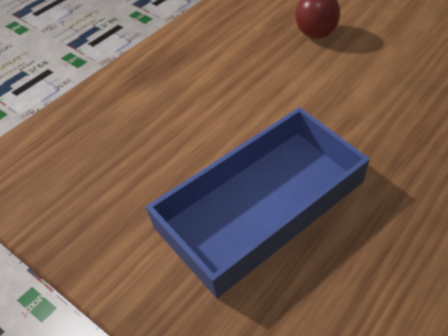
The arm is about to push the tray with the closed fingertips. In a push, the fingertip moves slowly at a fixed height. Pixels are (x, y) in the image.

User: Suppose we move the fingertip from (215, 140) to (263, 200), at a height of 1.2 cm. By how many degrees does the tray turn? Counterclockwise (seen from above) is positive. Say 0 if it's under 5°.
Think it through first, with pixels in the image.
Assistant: In the image, it goes mostly down.
The center of mass is at (262, 197).
The push's line passes through the center of mass.
Pushing down, through the center of mass, slides it with almost no turn.
Answer: 0
